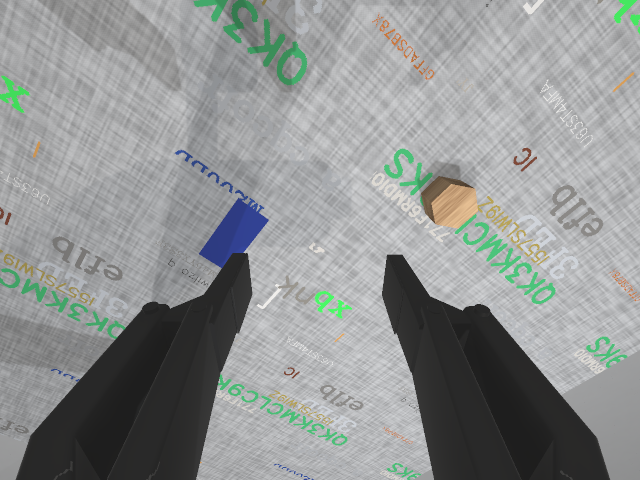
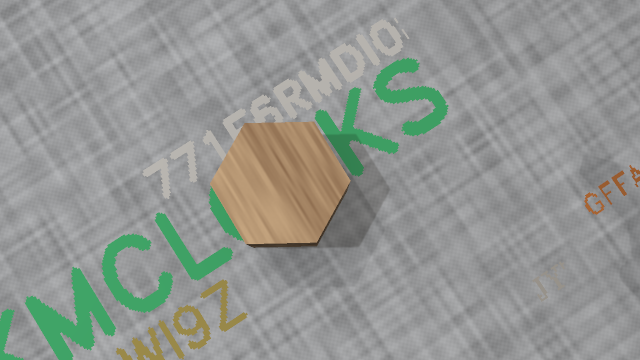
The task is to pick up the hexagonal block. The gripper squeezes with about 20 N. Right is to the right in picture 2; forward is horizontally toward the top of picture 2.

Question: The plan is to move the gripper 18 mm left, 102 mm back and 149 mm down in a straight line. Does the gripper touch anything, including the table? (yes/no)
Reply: yes
